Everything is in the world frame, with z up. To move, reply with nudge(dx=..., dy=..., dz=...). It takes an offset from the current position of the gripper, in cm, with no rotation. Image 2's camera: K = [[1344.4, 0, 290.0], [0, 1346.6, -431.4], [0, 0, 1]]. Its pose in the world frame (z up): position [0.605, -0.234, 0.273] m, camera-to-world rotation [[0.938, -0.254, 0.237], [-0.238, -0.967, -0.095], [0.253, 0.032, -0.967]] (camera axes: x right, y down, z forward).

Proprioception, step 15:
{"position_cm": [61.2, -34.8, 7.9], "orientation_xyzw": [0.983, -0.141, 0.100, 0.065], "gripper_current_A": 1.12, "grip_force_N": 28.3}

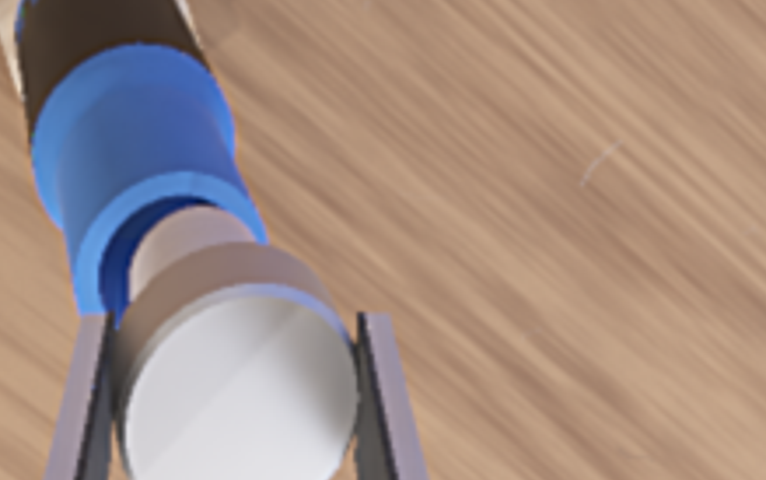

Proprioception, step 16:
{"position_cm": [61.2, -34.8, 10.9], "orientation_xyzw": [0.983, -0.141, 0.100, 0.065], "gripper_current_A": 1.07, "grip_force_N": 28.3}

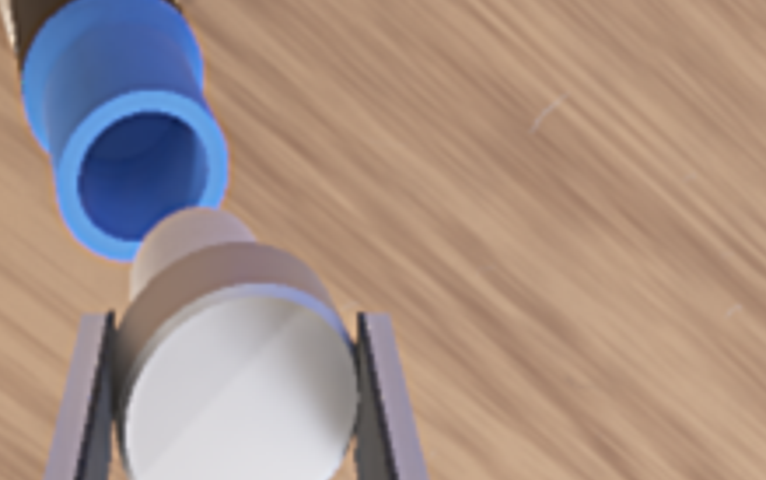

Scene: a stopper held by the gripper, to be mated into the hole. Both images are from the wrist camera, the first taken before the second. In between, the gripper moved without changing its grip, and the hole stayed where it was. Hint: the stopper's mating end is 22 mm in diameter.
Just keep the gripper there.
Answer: nudge(dx=0.0, dy=0.0, dz=0.0)
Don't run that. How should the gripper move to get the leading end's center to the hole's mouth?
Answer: nudge(dx=-0.3, dy=-0.4, dz=-3.8)
